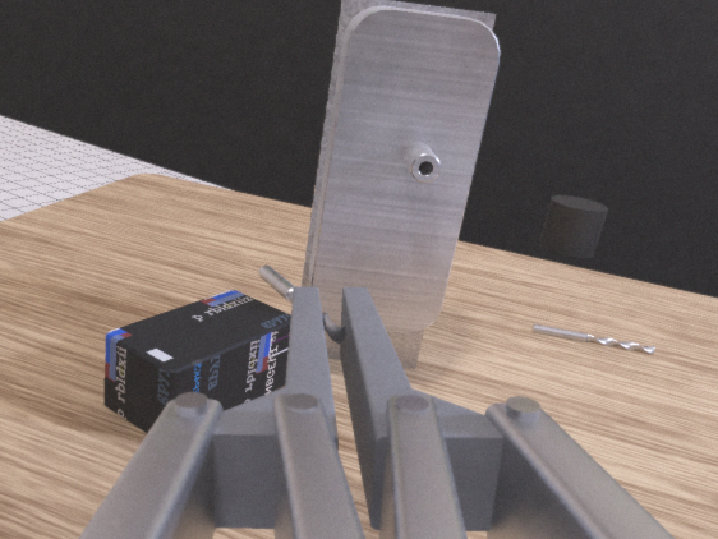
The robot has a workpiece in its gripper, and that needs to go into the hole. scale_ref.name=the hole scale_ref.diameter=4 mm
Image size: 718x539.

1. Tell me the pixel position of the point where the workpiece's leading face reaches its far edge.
x=266, y=278
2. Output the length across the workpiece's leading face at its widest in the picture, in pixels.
14
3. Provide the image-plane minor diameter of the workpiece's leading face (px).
13
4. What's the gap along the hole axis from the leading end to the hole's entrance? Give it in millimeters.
25.7 mm
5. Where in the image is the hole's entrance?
x=425, y=168
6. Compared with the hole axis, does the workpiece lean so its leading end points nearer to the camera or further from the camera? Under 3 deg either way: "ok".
ok
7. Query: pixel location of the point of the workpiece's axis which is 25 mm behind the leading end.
x=297, y=298
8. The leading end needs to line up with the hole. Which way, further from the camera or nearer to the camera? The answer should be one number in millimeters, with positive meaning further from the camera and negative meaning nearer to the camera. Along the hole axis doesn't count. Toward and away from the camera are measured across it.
-11.0
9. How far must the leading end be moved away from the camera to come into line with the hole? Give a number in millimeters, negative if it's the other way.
-11.0
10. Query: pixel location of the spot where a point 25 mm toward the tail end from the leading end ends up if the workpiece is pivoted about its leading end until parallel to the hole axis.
x=260, y=311
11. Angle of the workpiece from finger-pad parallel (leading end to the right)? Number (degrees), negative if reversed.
-18
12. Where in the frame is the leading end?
x=265, y=271
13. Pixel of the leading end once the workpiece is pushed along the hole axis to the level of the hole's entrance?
x=269, y=240
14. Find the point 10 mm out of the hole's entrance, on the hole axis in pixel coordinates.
x=431, y=177
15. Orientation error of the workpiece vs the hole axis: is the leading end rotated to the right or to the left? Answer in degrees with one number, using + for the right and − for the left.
-21
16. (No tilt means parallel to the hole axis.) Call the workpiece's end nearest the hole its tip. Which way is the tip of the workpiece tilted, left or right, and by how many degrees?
Left, 21 degrees
